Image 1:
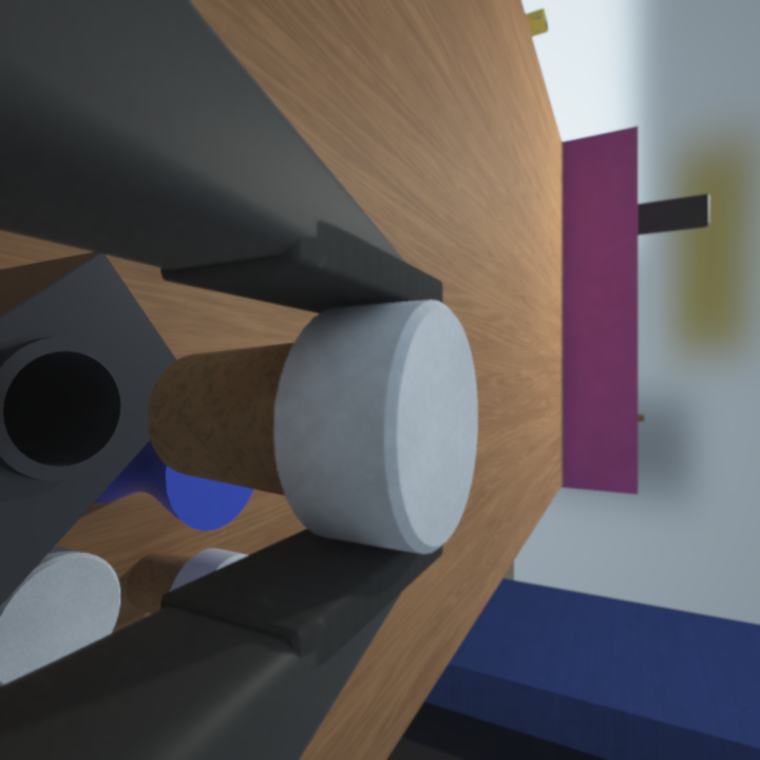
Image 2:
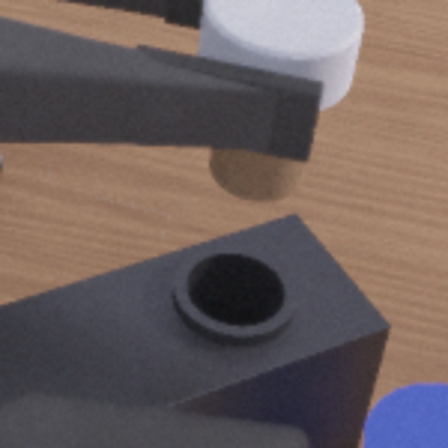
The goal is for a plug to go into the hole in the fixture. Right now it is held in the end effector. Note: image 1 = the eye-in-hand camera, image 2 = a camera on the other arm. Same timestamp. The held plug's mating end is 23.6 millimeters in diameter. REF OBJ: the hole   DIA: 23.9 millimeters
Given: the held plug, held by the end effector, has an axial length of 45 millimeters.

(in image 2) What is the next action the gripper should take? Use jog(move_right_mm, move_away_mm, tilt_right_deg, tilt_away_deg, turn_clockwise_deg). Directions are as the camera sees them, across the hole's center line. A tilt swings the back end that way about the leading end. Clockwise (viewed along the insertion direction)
jog(0.1, 0.0, 0, 0, 0)
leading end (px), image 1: [200, 414]
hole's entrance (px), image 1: [68, 408]
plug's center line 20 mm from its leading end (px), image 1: [294, 418]
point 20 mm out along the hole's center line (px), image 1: [131, 411]
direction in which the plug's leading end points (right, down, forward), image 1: [-0.89, 0.00, 0.45]
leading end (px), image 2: [256, 170]
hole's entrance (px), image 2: [235, 288]
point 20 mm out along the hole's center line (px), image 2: [246, 228]
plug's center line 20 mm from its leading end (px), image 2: [268, 100]
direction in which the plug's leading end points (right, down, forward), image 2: [-0.08, 0.80, 0.59]
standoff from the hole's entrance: 37.9 mm
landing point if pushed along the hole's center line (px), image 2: [235, 288]
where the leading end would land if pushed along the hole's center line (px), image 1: [67, 408]
